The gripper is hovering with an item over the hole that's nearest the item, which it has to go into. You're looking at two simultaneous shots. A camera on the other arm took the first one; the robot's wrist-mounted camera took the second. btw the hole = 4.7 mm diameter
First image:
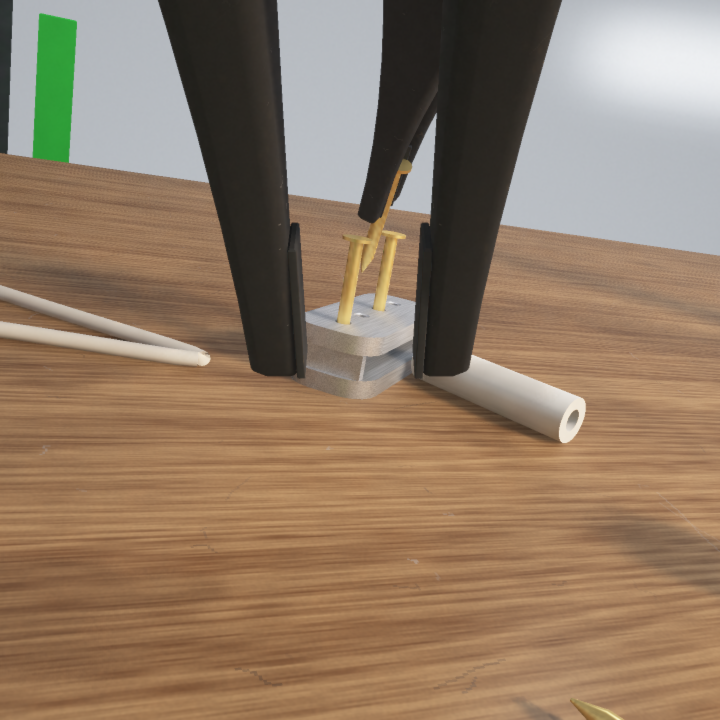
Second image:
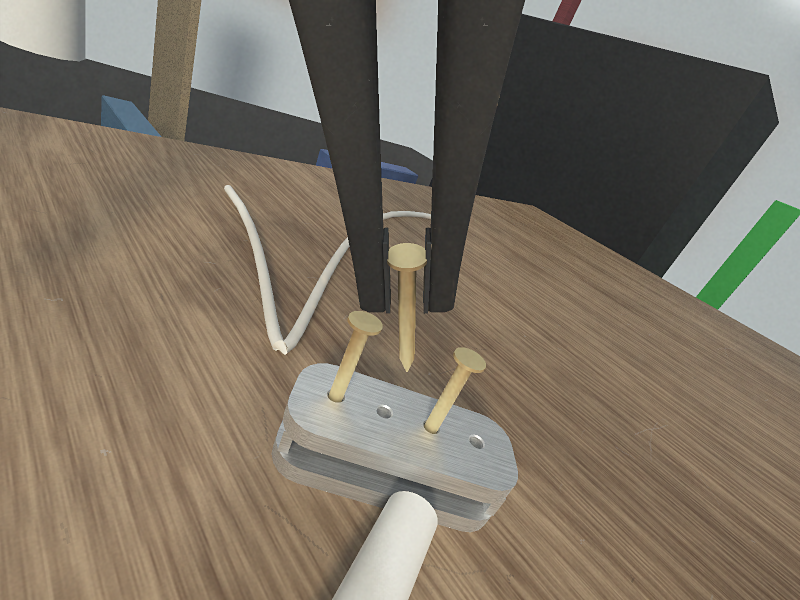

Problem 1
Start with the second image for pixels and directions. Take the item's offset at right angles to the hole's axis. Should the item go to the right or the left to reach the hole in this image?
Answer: The left

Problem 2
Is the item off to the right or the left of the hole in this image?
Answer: The right

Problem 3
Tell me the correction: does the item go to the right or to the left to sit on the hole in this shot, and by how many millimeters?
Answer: To the left, 0.8 millimeters

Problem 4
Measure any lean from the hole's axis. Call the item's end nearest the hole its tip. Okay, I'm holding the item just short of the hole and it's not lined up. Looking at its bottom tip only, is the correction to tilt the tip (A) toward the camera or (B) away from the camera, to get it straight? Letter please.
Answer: A

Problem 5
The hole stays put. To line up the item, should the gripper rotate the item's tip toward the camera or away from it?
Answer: Rotate the tip 20° toward the camera.

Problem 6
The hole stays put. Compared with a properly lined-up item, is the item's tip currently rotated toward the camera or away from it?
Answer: The tip is rotated 20° away from the camera.

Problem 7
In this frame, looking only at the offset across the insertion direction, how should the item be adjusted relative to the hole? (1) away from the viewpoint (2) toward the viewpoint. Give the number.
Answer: 2

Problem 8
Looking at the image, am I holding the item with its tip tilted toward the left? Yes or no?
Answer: No
